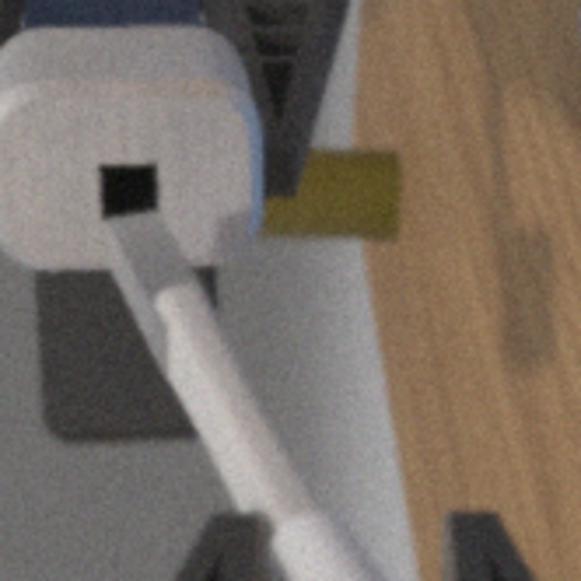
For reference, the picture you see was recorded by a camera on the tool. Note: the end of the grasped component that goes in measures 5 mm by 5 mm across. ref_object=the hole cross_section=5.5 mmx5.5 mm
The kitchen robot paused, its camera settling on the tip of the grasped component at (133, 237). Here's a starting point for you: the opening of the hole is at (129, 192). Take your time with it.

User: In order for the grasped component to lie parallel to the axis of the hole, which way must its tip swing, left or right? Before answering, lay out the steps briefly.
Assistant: Tip at (133, 237)
30 mm back along its center line: (236, 431)
If it were straight, that would be at (142, 371)
The difference has a component of 91.0 px right
At about 12.76 px/mm, that's 91.0 / 12.76 = 7.1 mm
Its back end leans asin(7.1 / 30) = 14° that way, so its tip points left
=> Right
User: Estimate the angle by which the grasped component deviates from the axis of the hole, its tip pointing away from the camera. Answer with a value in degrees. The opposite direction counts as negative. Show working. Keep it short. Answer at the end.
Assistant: Tip at (133, 237)
30 mm back along its center line: (236, 431)
If it were straight, that would be at (142, 371)
The difference has a component of 74.2 px away from the camera
At about 11.51 px/mm, that's 74.2 / 11.51 = 6.4 mm
Its back end leans asin(6.4 / 30) = 12° that way, so its tip points towards the camera
=> -12
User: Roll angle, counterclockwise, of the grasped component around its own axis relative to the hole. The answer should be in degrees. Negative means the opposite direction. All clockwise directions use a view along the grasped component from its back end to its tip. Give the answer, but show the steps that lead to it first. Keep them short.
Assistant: Across its tip, its midline runs from (106, 241) to (159, 232)
Matched to the hole, that would run from (106, 240) to (159, 233)
So it's rolled about 1° counterclockwise
=> 1
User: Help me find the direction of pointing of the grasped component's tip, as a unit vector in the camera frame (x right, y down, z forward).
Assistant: [-0.37, -0.63, 0.68]
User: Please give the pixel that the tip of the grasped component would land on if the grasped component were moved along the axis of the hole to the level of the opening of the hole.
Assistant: (129, 191)
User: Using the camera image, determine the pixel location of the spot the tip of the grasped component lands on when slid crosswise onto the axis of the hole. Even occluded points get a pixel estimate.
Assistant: (132, 237)
